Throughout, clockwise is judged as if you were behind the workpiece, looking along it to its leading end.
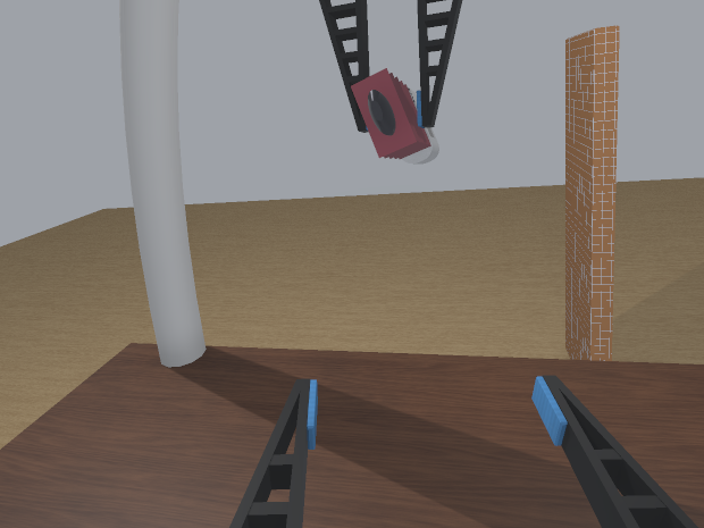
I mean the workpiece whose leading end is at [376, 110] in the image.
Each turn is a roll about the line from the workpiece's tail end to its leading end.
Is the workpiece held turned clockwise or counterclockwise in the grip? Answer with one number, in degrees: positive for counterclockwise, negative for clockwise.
-20
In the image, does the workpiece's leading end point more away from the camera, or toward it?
toward
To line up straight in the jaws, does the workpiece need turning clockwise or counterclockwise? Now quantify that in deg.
20° counterclockwise
